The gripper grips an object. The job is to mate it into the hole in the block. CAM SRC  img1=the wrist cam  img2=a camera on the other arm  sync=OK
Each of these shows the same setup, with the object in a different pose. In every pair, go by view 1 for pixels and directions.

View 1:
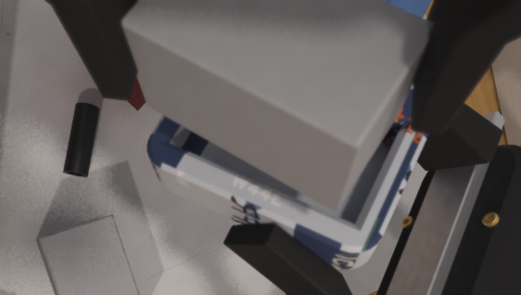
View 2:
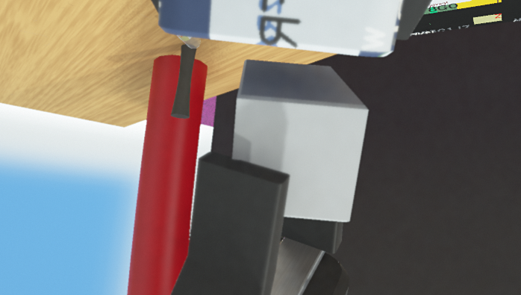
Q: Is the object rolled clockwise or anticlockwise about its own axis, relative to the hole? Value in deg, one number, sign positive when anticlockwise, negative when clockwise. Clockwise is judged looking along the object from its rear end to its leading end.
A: -6

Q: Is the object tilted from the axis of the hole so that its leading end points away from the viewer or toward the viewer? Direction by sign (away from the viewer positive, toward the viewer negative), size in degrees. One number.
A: 1

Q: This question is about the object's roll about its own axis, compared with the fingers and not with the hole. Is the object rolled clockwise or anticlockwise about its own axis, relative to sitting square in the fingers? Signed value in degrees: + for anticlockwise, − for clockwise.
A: -24
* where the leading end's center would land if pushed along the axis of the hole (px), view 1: (271, 139)
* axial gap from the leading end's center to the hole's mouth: 14.1 mm

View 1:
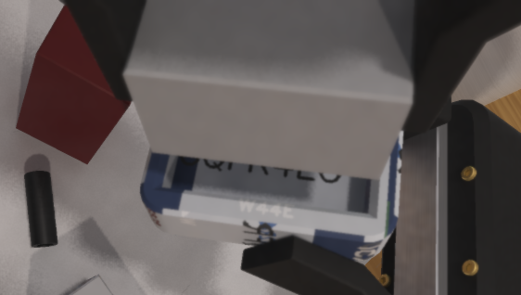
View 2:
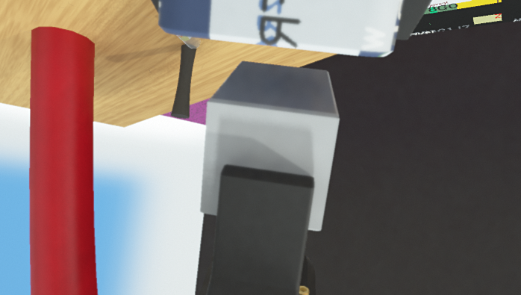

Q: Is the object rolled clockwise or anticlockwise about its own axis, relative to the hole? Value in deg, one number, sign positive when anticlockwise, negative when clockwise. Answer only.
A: 0

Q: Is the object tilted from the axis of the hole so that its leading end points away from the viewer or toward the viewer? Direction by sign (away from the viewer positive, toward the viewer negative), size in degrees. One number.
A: 0

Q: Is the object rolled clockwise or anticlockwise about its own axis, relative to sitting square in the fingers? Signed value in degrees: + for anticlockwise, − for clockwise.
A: 0
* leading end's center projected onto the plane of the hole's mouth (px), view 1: (271, 143)
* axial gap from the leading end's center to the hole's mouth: 15.4 mm

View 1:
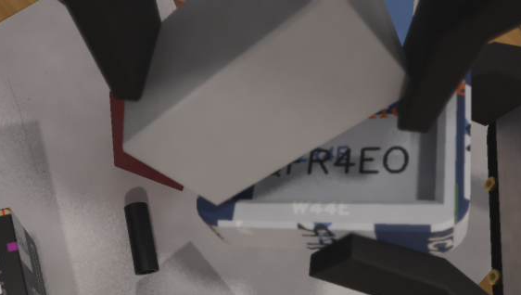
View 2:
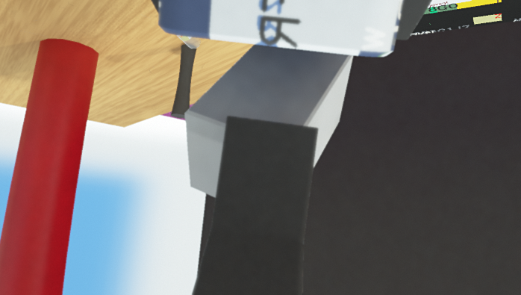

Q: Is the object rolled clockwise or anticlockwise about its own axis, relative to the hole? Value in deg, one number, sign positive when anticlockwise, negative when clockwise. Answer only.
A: 18

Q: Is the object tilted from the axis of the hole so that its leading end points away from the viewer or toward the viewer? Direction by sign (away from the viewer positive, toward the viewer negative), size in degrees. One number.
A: -9

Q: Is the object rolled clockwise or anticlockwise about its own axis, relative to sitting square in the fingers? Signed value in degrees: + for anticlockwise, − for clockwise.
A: 19
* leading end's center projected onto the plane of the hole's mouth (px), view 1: (310, 138)
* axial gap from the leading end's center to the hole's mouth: 15.0 mm

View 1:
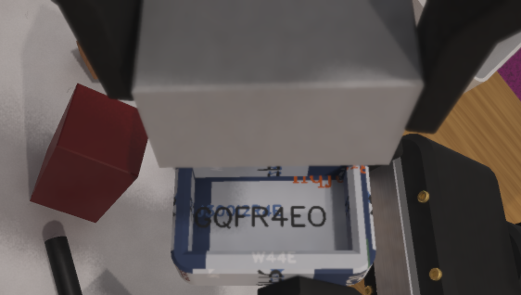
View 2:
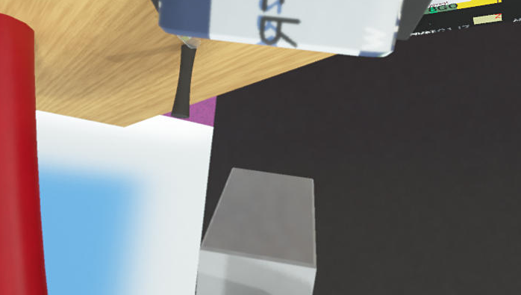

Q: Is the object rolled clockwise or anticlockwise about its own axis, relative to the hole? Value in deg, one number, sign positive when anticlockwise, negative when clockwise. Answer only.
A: 0

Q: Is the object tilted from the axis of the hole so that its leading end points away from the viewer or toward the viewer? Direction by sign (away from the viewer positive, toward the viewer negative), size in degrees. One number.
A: 0

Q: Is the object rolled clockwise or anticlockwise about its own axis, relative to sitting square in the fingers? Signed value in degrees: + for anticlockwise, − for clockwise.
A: 9
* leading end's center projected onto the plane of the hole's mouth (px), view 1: (269, 205)
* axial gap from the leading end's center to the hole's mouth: 57.4 mm

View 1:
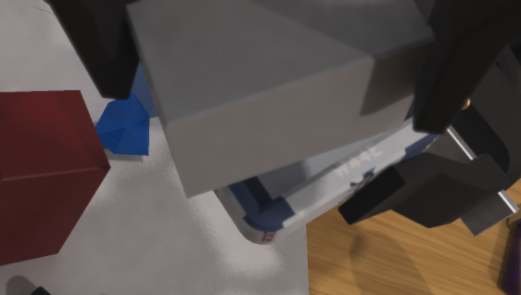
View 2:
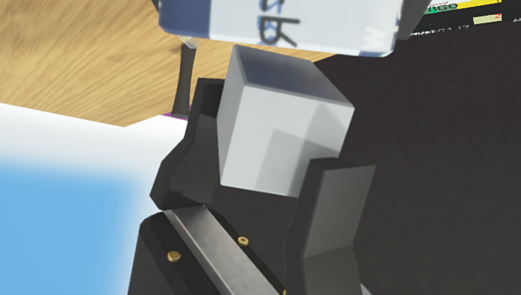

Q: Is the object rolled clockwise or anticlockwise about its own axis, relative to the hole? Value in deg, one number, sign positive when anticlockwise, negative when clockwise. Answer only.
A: -13

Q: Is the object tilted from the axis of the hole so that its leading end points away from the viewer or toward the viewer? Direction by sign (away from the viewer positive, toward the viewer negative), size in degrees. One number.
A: -5

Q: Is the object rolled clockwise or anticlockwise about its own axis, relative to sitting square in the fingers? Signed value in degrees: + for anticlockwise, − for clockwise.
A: 29
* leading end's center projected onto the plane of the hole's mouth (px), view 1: (266, 136)
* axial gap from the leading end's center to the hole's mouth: 14.6 mm
